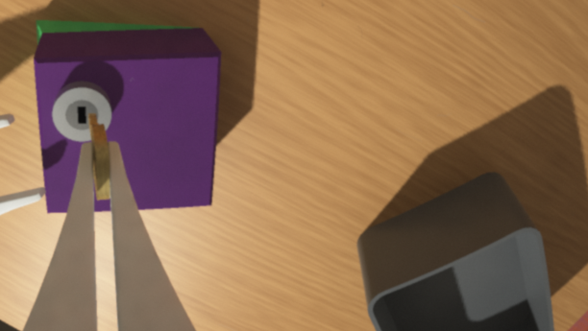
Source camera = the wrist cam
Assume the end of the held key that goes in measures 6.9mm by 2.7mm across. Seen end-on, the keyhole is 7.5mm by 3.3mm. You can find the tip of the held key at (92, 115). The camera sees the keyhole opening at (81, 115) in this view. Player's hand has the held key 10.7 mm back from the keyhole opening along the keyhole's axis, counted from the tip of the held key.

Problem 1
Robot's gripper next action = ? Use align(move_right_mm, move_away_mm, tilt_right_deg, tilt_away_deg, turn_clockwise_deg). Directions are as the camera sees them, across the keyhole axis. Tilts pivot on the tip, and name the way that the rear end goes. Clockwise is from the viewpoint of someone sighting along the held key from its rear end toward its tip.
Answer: align(-3.9, 4.6, -4, 1, 0)
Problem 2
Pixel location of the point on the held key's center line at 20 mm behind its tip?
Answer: (96, 139)
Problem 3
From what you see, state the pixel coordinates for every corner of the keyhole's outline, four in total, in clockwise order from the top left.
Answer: (77, 106), (85, 106), (86, 123), (78, 123)
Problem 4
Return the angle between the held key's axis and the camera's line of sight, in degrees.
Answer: 24
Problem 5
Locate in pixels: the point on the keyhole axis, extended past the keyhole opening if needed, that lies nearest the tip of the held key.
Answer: (81, 126)
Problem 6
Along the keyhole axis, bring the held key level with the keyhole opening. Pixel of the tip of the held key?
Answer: (92, 104)
